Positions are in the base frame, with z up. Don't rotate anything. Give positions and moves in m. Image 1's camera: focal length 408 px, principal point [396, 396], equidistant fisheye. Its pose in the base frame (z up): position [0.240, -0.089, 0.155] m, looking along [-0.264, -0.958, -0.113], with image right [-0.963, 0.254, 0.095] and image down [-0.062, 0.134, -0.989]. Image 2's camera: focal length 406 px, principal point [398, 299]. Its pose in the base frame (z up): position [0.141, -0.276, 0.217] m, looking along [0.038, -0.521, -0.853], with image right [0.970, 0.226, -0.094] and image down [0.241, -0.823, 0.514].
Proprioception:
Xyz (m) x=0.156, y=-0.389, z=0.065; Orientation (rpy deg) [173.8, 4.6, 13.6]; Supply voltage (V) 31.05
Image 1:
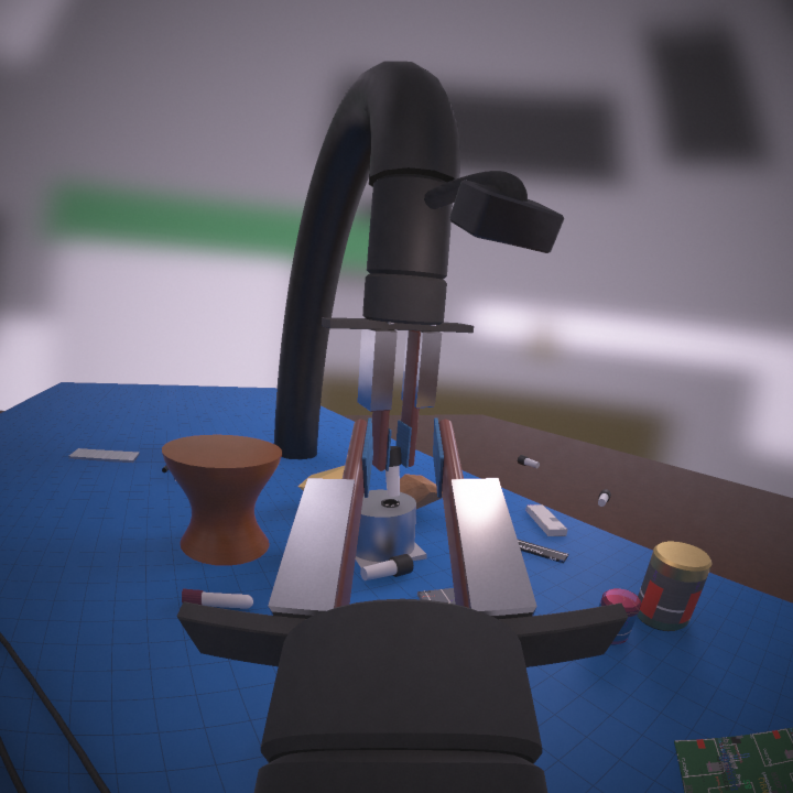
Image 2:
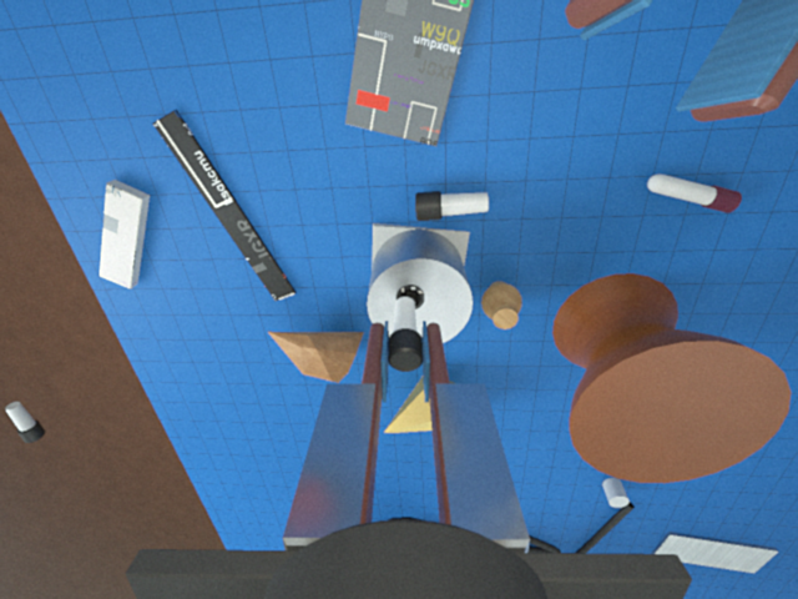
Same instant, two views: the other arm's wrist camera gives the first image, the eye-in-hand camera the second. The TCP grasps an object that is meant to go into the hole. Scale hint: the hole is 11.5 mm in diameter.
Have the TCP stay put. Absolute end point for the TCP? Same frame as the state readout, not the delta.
x=0.156, y=-0.389, z=0.065
